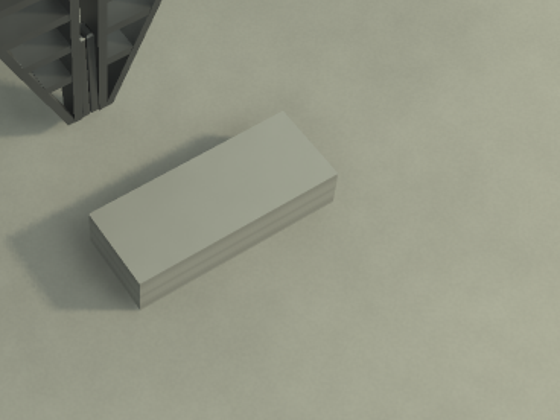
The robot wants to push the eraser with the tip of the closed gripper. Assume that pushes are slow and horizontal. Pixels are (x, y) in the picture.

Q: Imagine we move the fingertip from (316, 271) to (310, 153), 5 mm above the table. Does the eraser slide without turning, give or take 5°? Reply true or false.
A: false

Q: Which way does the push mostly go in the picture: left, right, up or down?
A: up
